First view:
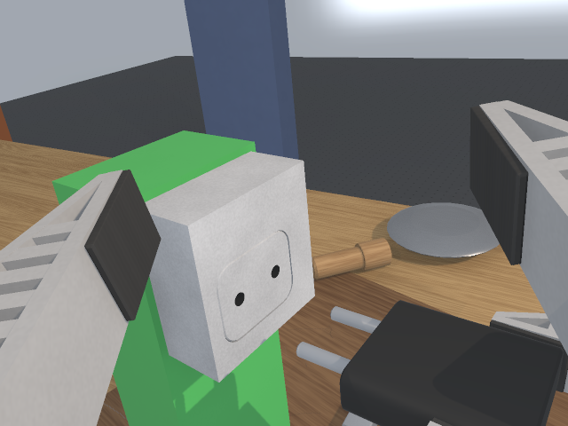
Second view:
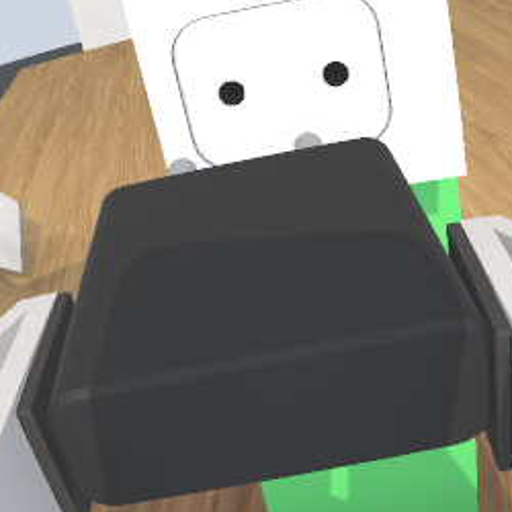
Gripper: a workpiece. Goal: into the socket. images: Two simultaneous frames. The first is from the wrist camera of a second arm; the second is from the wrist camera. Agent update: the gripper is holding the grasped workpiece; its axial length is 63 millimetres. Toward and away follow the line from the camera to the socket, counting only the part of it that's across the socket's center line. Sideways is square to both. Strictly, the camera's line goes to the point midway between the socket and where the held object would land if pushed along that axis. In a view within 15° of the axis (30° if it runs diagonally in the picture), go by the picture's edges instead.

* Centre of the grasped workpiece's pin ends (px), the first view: (317, 329)
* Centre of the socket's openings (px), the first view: (258, 284)
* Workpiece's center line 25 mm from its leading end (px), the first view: (394, 358)
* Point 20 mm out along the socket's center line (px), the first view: (305, 302)
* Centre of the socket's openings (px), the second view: (283, 83)
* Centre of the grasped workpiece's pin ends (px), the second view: (244, 157)
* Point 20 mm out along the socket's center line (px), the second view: (288, 117)
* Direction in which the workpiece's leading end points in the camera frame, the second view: [-0.04, -0.57, 0.82]
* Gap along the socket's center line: 29.3 mm
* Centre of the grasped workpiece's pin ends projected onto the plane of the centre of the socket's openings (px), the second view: (245, 100)
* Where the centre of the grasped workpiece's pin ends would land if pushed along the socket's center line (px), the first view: (244, 300)
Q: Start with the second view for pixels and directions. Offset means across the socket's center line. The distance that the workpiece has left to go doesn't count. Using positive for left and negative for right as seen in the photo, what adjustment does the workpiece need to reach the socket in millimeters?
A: -7.2 mm
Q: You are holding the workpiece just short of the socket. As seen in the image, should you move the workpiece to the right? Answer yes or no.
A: Yes
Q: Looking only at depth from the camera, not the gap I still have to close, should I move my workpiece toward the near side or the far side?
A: Toward the near side.
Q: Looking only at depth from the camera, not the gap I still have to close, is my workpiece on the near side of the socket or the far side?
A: It's on the far side.
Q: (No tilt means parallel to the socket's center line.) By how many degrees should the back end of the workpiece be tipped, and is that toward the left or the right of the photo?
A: 2°, toward the left.
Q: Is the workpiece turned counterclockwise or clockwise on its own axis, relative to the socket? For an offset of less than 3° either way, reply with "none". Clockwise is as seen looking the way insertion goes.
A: none
